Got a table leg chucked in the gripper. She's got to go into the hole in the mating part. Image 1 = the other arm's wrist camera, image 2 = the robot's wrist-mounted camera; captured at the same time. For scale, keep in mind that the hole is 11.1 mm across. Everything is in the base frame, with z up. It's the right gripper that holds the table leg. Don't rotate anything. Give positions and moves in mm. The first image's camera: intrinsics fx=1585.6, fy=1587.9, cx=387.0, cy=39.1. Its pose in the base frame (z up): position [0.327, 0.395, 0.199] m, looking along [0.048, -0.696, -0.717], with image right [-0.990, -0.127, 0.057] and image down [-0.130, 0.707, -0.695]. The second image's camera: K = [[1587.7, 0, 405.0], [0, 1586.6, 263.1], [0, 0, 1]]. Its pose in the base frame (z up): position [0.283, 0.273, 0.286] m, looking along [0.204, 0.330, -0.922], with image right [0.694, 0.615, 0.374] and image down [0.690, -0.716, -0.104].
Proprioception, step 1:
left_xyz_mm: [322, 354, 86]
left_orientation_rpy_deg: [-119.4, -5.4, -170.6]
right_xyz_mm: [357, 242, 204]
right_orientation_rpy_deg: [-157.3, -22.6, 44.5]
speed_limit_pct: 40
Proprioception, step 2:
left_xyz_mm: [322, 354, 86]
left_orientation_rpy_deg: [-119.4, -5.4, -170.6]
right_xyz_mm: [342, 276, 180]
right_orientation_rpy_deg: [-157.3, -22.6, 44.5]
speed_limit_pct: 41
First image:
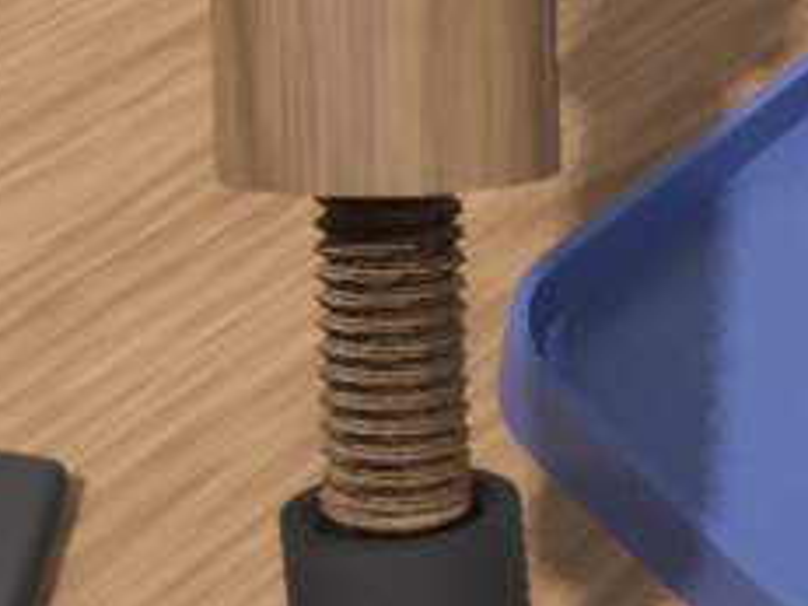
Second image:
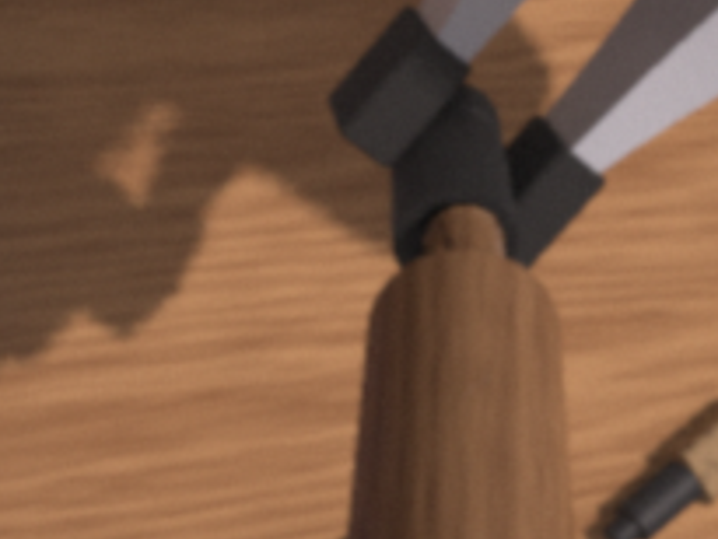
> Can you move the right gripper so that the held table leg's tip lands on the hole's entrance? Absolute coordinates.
[342, 275, 179]
